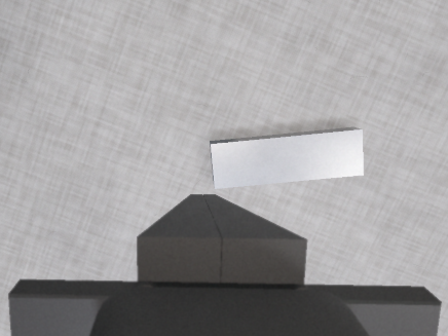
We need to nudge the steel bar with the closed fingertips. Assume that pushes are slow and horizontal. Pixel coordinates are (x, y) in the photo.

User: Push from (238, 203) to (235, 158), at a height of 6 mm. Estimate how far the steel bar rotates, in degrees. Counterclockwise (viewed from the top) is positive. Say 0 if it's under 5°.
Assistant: -23

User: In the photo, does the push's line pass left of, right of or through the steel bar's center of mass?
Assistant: Left of it

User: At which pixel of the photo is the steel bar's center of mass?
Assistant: (284, 157)

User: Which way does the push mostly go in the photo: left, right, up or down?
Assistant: up
